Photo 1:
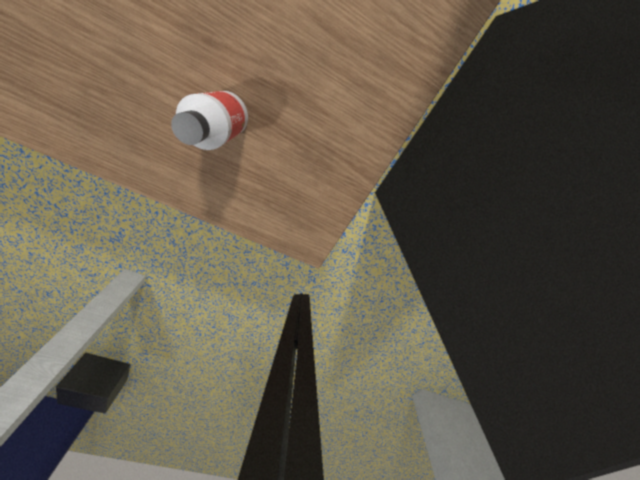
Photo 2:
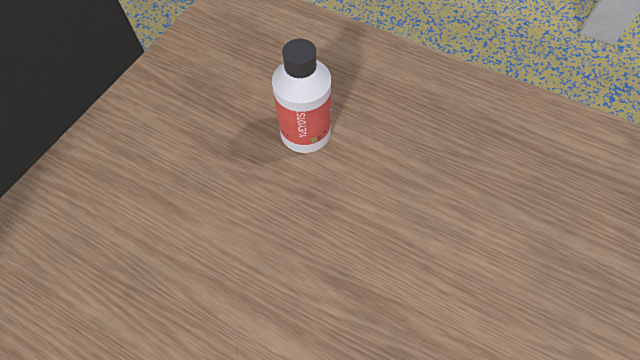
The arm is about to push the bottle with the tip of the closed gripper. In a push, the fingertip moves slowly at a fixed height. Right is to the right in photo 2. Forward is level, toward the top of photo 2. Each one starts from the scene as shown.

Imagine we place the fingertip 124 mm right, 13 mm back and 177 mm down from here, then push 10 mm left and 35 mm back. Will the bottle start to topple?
Yes.

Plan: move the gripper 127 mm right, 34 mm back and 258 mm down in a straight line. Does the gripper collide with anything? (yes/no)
yes
